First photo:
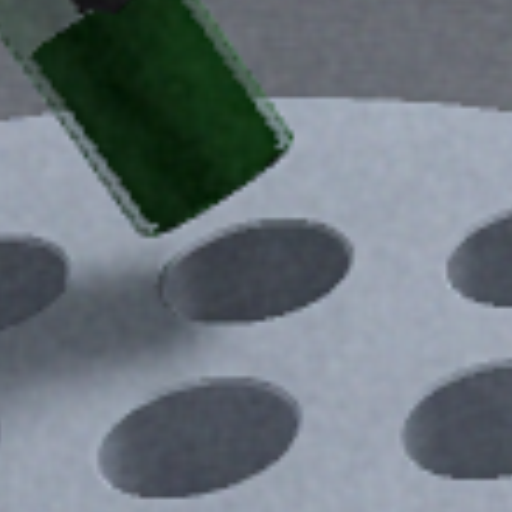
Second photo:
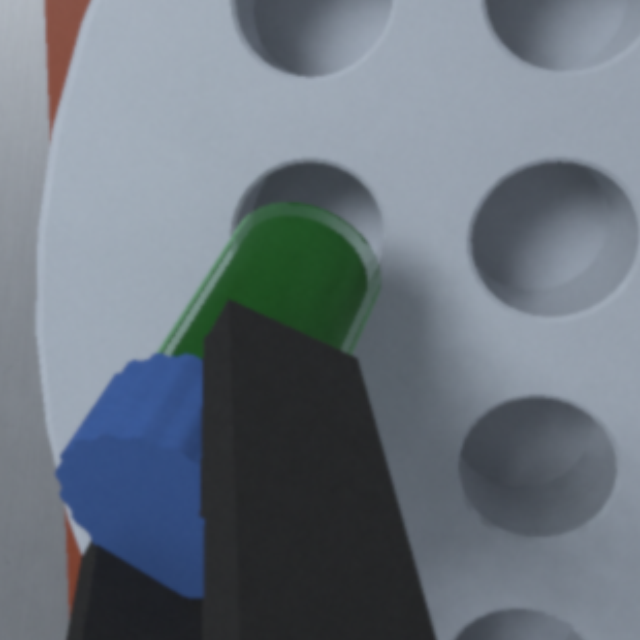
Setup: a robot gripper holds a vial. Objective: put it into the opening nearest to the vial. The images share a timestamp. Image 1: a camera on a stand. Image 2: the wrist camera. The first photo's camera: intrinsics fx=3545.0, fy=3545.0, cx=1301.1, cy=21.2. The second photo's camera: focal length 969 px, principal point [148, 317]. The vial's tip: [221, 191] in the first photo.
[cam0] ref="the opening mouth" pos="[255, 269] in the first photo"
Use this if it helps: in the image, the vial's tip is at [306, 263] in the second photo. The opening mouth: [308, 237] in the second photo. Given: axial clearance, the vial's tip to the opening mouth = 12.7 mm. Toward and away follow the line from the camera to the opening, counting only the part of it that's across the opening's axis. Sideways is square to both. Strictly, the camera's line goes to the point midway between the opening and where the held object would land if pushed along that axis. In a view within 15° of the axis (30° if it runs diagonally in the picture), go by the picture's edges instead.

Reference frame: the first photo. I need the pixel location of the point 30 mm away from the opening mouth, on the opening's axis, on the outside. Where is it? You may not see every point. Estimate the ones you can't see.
[213, 70]
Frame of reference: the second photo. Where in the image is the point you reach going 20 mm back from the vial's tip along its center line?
[257, 353]
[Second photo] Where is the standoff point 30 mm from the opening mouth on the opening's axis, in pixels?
[289, 270]
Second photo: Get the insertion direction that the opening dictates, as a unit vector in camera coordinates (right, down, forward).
[0.24, -0.22, 0.95]
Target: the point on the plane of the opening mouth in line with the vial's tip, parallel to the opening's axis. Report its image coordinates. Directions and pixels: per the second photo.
[313, 249]
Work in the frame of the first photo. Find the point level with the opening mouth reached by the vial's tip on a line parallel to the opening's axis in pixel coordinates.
[239, 274]
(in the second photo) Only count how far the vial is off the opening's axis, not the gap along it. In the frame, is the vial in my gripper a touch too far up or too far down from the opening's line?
down
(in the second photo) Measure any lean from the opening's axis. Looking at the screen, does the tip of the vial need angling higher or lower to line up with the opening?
Lower
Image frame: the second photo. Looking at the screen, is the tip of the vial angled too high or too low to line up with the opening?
Too high
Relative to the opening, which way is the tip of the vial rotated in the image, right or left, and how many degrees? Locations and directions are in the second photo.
Right, 14 degrees
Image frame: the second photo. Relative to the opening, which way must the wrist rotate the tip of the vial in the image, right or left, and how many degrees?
Left, 14 degrees
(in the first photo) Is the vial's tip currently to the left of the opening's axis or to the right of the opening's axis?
Left
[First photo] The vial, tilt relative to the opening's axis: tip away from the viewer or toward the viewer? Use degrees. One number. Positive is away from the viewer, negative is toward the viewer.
-24
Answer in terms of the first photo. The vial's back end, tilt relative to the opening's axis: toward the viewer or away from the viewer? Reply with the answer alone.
Away
